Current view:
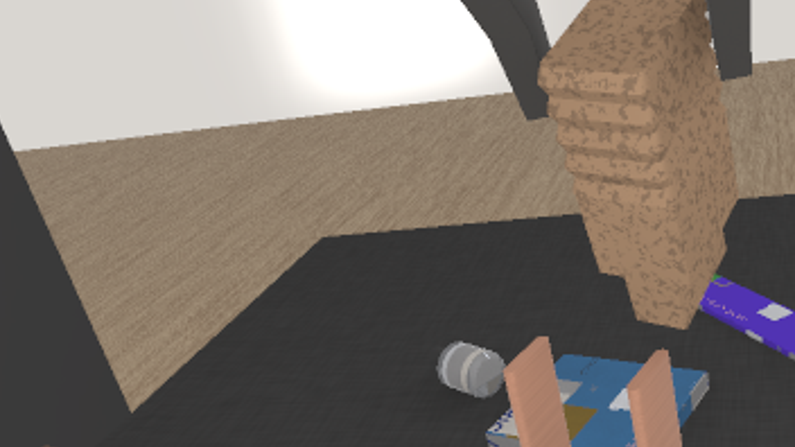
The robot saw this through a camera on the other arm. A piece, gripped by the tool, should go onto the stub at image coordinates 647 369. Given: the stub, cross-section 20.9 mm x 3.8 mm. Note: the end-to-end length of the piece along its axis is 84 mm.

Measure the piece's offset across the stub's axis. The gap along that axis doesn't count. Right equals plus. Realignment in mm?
-13 mm

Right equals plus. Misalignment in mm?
13 mm

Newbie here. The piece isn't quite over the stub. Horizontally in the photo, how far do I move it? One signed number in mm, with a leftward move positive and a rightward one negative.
+13 mm

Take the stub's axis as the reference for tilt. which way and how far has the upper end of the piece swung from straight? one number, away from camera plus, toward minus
-19.9°

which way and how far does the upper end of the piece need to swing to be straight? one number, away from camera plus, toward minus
+19.9°

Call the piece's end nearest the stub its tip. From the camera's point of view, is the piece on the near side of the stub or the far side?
The far side.

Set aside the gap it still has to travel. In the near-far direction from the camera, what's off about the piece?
It's too far from the camera.

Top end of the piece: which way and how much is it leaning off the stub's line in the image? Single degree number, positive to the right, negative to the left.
-4.4°

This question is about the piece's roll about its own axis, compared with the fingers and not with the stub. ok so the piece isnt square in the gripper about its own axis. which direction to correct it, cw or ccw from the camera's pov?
ccw
